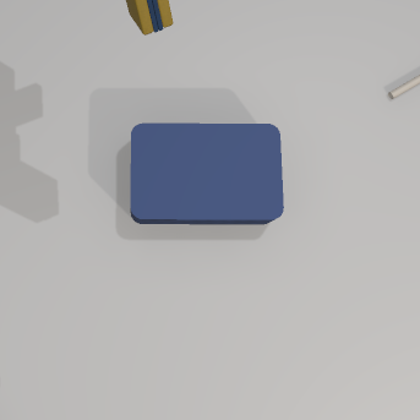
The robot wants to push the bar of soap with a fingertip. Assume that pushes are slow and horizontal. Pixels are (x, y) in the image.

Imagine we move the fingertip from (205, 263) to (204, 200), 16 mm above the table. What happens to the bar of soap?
It slides along with almost no turn.
